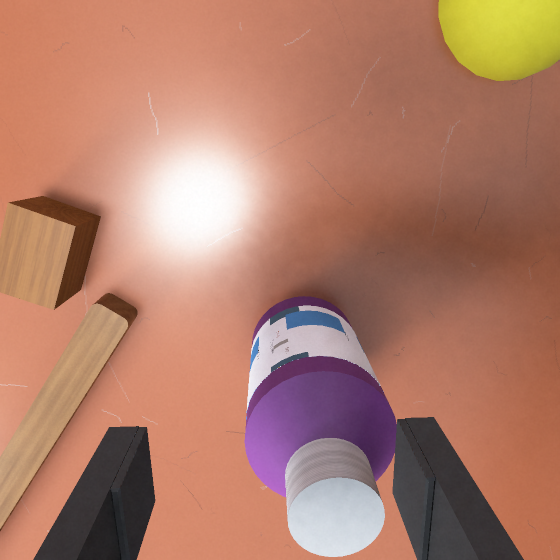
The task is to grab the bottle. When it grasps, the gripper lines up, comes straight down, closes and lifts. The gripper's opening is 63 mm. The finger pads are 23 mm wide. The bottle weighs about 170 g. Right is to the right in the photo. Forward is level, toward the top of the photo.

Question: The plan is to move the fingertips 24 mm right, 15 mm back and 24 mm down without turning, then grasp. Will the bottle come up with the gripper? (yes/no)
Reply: yes

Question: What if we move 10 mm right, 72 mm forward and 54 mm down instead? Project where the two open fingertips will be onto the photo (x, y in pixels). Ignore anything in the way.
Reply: (204, 169) and (394, 166)

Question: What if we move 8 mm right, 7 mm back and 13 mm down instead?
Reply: (191, 454) and (406, 447)

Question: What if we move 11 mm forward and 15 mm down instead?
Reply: (161, 396) and (382, 389)
